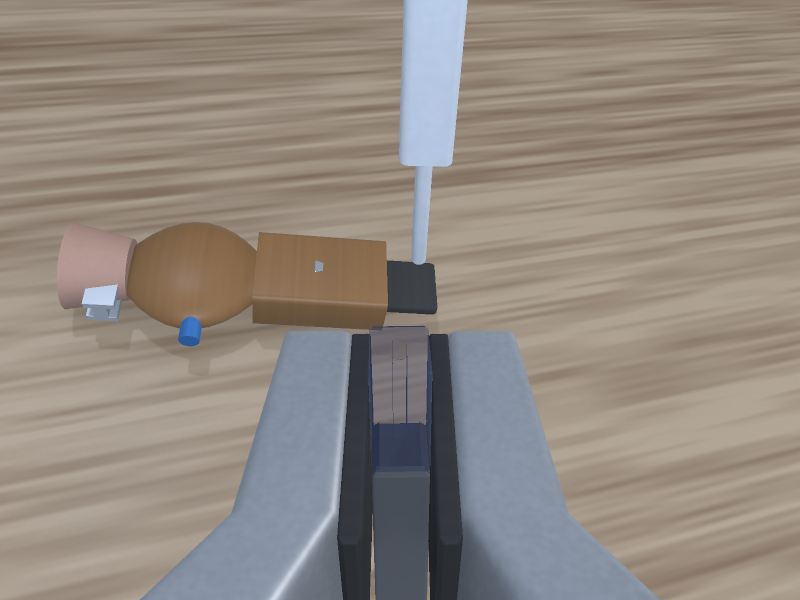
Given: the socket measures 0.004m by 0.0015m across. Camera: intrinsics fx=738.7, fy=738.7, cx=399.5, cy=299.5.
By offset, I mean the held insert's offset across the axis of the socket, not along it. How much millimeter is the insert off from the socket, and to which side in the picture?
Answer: 2 mm to the right

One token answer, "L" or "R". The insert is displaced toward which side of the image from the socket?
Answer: R

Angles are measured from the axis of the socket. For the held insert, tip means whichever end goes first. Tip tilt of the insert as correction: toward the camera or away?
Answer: As correction, the tip should be tilted 15.0° toward the camera.

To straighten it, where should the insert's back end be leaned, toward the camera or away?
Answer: It should be leaned away from the camera.

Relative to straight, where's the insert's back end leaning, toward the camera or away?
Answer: It's leaning toward the camera.

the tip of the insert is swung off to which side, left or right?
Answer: left

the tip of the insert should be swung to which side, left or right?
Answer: right

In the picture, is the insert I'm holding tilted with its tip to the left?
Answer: Yes
